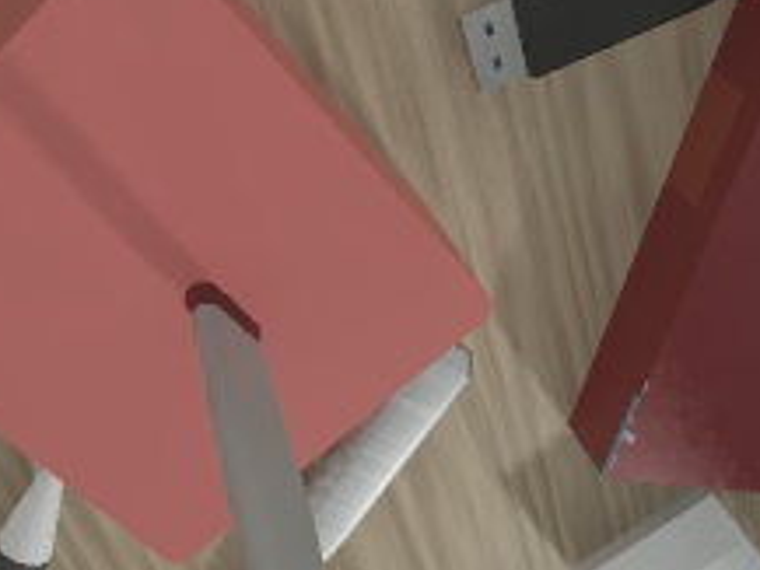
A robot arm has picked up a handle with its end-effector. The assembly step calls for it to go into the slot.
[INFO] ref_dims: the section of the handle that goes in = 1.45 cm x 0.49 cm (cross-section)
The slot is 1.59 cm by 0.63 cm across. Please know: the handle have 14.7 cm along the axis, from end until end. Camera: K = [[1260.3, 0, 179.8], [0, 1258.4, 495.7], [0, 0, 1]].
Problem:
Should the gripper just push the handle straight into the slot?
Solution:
Not yet. Tilt the handle's tail end 2 degrees further from the camera, pivoting on its leading end. Twist it 2 degrees clockwise, as seen from its tail end. Then slide it straight in.
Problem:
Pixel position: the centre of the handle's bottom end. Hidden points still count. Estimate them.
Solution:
[225, 325]
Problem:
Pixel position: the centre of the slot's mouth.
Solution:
[223, 317]
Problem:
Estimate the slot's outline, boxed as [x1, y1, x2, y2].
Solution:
[183, 281, 261, 352]
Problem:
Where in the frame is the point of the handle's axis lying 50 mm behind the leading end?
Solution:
[268, 499]
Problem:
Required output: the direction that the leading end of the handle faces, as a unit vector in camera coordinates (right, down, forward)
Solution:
[-0.08, -0.55, 0.83]
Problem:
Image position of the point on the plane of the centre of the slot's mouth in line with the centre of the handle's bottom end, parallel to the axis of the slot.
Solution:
[223, 317]
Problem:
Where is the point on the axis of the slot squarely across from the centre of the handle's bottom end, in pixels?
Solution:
[225, 325]
